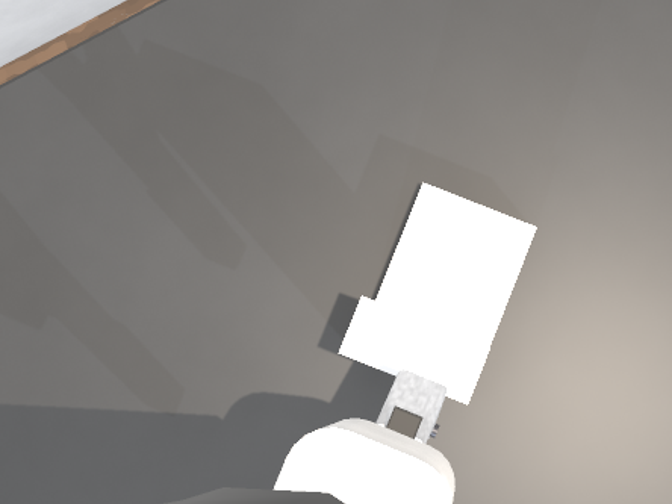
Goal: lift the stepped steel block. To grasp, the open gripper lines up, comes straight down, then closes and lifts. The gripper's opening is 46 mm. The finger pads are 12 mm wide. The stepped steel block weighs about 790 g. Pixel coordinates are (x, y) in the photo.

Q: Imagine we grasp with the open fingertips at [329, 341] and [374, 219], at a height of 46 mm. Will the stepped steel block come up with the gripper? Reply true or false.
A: false
